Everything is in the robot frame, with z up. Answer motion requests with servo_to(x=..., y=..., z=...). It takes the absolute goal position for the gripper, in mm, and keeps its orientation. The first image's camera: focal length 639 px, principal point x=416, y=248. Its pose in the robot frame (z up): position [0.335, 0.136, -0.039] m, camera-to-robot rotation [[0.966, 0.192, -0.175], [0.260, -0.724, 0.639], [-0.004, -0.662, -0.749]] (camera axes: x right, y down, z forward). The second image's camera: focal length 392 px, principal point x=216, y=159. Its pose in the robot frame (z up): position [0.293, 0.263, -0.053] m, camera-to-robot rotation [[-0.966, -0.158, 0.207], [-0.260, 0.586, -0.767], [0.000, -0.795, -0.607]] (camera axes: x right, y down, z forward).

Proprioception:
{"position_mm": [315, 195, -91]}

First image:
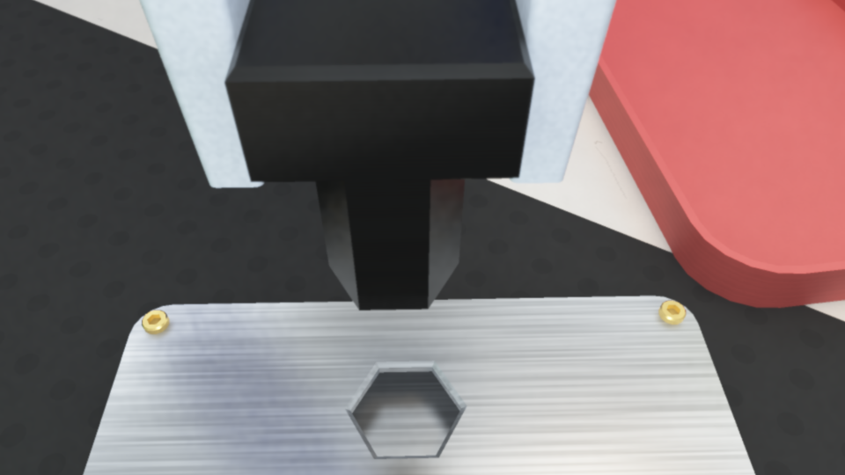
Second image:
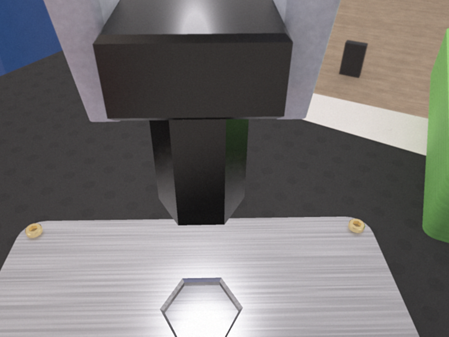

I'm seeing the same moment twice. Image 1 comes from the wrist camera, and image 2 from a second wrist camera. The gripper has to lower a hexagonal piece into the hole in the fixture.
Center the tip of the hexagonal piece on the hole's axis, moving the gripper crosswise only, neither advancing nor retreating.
servo_to(x=316, y=195, z=-91)
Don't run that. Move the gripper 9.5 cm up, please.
servo_to(x=315, y=195, z=4)
